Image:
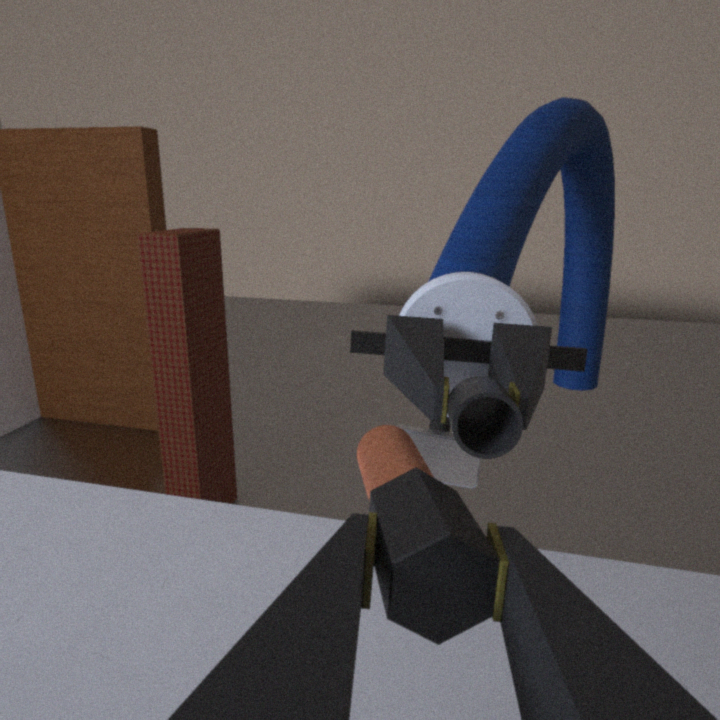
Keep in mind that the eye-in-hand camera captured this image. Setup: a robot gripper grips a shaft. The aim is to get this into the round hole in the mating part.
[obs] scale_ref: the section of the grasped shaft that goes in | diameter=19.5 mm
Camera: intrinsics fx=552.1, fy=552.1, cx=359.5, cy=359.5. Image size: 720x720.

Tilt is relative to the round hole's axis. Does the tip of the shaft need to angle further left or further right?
Further right
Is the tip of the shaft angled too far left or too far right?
Too far left
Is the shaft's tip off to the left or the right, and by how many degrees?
The left, 11°
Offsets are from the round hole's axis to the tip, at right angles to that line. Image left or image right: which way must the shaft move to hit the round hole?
Image right
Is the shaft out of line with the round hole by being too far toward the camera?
No
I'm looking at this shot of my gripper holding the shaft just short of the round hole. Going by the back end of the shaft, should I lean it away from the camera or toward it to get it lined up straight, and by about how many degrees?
Toward the camera, 3°
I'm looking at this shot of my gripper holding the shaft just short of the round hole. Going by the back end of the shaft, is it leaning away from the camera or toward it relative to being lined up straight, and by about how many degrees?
Away from the camera, 3°
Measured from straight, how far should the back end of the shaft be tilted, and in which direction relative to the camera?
3°, toward the camera
